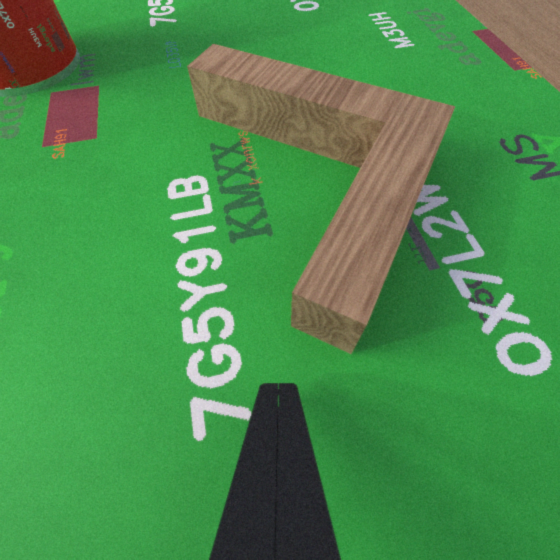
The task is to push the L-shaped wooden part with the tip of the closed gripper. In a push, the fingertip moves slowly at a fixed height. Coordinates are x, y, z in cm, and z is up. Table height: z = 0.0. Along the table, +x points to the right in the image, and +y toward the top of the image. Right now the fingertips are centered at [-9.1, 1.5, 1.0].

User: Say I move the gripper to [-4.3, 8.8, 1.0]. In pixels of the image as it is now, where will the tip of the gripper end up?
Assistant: [384, 222]

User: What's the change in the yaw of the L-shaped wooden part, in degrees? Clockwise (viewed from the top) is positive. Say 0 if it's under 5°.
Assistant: -18
